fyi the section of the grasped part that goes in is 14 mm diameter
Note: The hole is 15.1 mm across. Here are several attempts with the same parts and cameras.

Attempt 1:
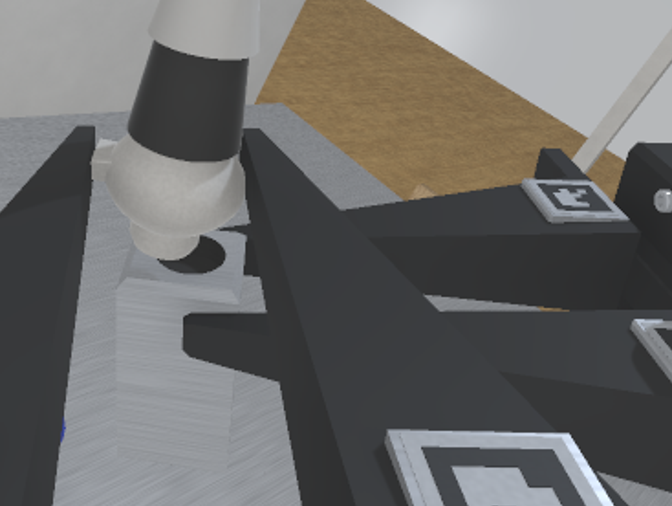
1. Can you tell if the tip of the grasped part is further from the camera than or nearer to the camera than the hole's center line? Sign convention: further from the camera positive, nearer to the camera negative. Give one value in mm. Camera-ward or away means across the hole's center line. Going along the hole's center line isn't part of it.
-8.1
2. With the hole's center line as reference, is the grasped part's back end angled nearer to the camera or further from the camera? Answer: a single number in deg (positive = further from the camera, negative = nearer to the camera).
1
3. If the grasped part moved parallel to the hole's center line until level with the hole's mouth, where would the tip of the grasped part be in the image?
(161, 274)

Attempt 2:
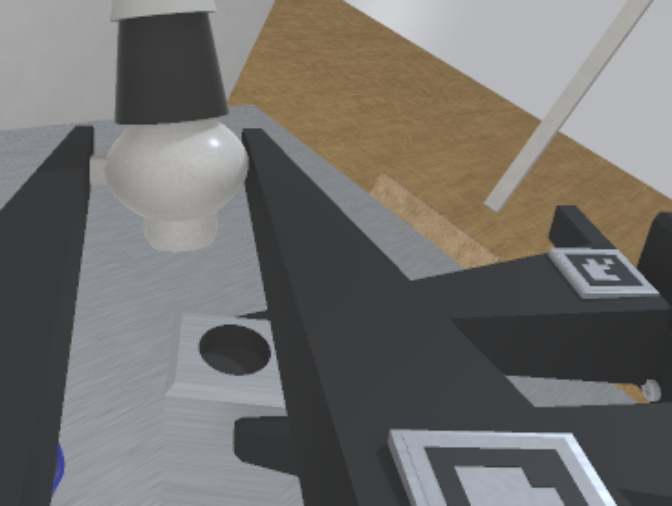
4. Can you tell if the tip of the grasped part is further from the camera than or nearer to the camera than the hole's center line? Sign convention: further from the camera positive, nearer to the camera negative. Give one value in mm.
-3.7
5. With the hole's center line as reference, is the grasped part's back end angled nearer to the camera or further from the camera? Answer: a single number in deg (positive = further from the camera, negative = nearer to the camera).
19
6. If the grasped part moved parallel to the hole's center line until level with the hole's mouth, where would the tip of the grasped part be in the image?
(178, 356)

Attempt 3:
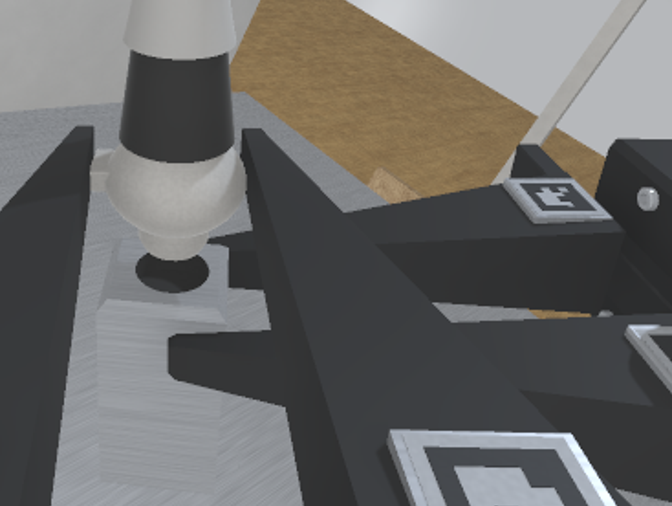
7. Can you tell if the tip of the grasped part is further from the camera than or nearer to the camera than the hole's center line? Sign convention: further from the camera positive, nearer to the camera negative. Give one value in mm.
0.0
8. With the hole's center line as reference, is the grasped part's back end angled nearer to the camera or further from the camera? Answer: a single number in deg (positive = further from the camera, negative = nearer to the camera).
0
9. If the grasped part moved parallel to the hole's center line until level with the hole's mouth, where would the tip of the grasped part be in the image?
(172, 269)

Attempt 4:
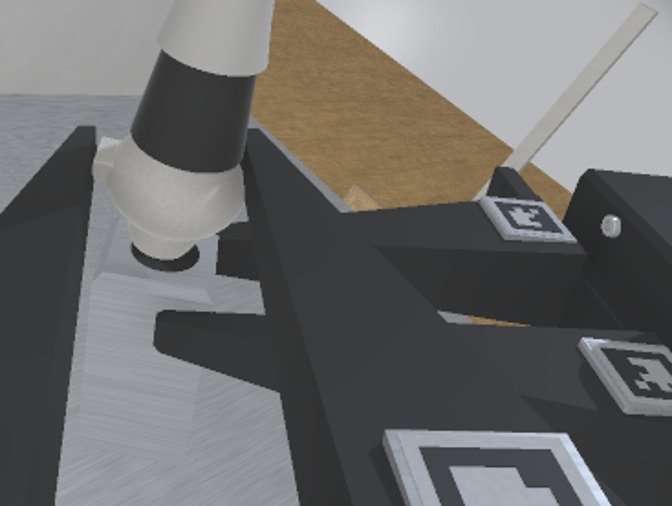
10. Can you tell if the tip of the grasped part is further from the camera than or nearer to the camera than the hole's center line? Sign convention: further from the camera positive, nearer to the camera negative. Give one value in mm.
-8.0
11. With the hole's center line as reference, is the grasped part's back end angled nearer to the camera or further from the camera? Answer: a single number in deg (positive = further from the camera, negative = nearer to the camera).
-3
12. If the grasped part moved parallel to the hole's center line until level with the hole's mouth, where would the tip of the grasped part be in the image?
(154, 271)

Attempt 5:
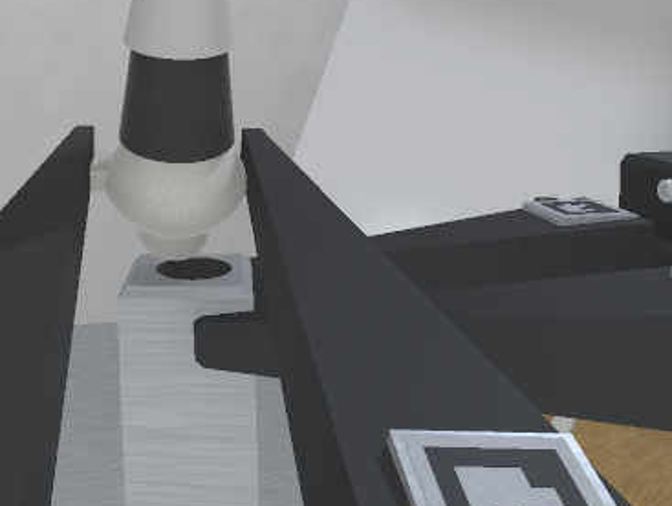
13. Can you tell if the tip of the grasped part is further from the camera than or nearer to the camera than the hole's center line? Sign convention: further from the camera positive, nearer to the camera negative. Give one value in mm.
1.4
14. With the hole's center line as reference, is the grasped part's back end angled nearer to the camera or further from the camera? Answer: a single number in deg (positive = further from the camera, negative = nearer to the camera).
-20
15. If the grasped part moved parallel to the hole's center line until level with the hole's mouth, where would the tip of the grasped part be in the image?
(173, 266)
